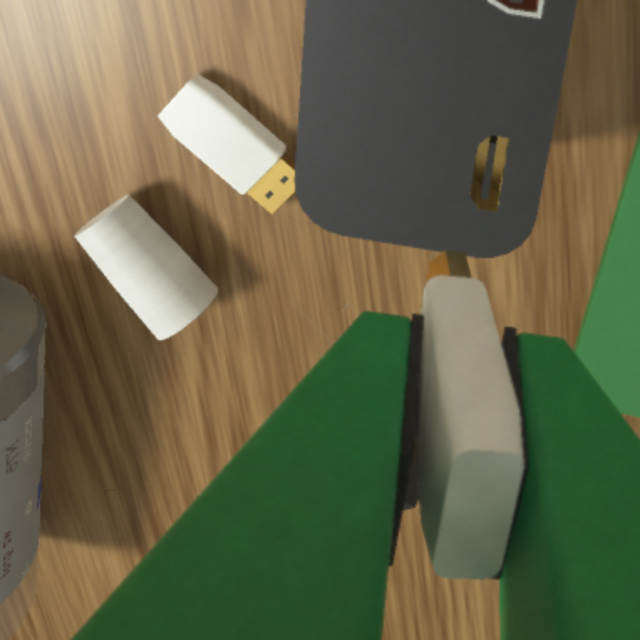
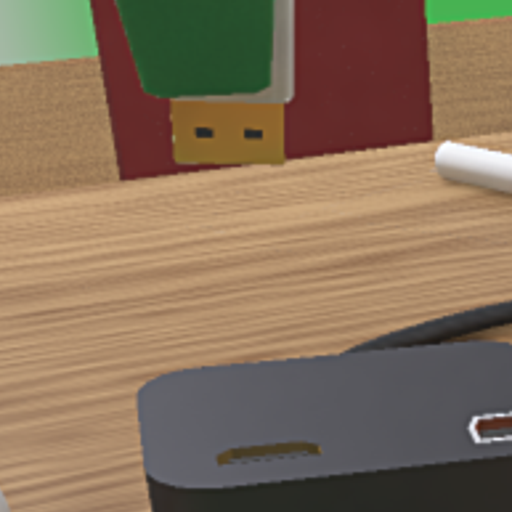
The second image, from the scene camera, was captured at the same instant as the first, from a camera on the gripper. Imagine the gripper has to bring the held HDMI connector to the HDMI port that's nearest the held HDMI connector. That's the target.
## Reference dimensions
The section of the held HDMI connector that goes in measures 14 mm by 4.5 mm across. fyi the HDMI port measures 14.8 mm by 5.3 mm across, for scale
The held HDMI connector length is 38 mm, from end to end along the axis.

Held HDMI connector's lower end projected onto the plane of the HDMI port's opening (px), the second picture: x=266, y=440
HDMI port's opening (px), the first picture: x=488, y=173
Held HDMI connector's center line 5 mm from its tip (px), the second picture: x=227, y=120
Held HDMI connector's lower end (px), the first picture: x=440, y=296
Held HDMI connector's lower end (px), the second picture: x=229, y=157
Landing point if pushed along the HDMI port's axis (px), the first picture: x=466, y=169
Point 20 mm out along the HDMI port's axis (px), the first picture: x=480, y=227
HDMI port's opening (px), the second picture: x=268, y=452
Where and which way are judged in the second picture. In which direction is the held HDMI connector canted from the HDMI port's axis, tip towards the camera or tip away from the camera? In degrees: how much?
11 degrees away
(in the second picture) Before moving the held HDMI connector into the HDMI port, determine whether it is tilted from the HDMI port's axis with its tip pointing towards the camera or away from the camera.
Away
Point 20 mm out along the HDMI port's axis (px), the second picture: x=250, y=317
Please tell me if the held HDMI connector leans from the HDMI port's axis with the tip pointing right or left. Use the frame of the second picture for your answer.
Left
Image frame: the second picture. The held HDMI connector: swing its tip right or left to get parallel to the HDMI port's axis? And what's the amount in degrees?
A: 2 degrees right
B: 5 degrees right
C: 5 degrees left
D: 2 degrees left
B
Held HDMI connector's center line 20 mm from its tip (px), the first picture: x=456, y=390
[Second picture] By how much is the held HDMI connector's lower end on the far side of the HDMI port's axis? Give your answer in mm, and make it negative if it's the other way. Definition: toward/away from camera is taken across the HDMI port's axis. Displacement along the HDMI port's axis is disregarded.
4.0
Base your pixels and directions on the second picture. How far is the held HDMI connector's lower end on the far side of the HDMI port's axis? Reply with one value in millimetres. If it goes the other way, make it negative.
4.0
